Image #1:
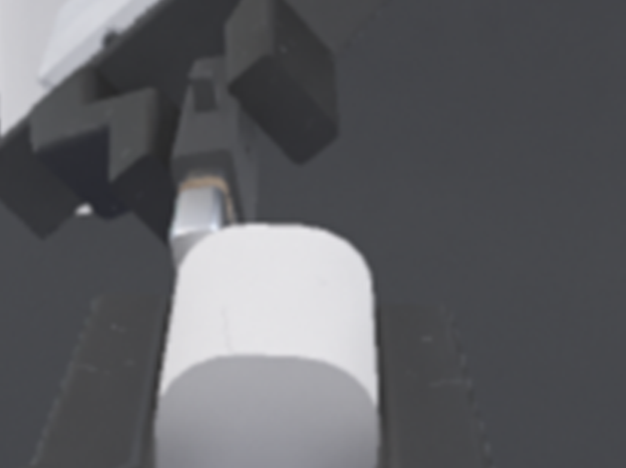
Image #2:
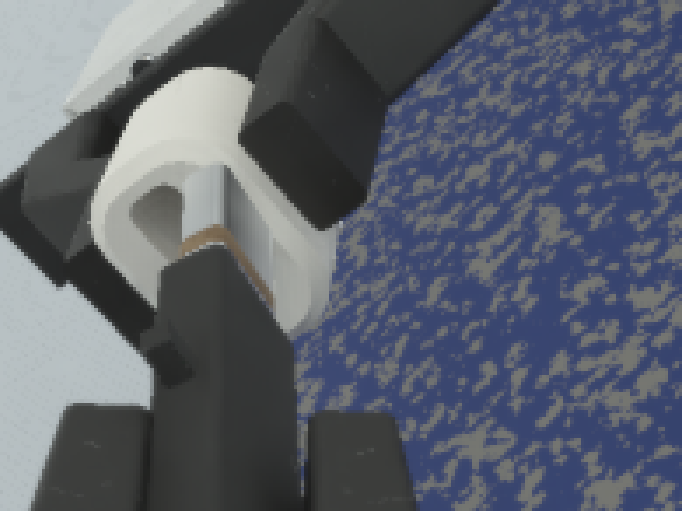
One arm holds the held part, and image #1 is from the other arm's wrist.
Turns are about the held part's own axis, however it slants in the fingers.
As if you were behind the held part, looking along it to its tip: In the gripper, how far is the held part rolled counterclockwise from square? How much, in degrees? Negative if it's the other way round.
31
